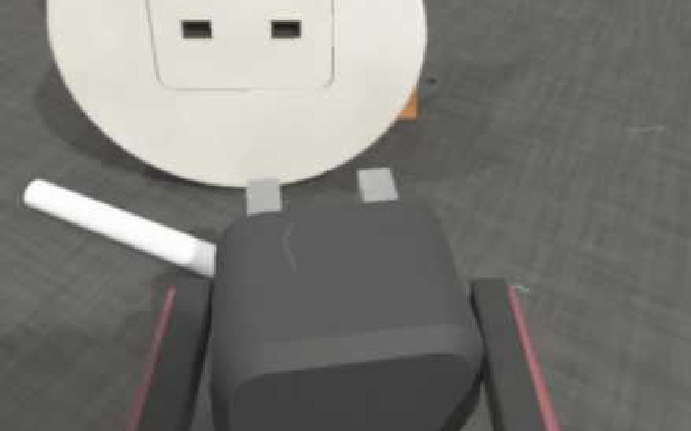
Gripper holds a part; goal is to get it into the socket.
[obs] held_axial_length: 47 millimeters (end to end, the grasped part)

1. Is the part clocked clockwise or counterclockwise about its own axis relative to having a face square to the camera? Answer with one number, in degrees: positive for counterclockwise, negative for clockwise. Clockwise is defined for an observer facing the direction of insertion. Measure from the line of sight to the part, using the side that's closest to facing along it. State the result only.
-5.8
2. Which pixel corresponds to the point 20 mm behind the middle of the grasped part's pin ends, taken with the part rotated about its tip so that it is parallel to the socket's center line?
(315, 259)
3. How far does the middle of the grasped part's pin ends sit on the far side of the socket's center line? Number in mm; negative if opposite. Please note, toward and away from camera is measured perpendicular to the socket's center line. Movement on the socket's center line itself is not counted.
7.0
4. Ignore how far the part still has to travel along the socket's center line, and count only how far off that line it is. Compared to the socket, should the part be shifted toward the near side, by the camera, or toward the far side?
Toward the near side, 7.0 mm.
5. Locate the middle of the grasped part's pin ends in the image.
(318, 180)
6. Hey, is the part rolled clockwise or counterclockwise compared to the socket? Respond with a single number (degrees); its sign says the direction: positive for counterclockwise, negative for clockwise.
-0.3
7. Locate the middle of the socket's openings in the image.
(241, 29)
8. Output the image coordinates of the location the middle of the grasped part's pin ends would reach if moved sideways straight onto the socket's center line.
(213, 139)
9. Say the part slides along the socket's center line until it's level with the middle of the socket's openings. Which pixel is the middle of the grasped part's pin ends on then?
(323, 65)
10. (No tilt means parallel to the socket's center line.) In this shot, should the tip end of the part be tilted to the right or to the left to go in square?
It should be tilted to the right.
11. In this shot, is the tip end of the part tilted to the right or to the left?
It's tilted to the left.
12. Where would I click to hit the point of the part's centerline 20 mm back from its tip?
(330, 258)
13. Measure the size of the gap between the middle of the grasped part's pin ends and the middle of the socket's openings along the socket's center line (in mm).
42.6
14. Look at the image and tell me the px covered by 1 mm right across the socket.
4.1
